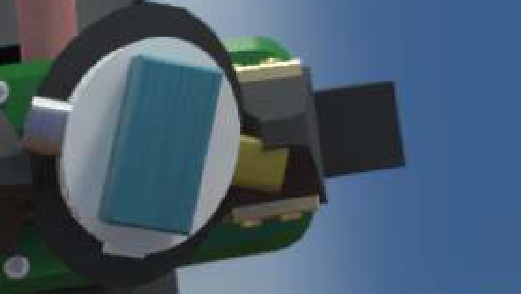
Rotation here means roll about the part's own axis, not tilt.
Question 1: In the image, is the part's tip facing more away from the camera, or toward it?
toward

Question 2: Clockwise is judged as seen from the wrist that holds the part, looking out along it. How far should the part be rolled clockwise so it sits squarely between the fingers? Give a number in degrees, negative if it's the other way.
+18
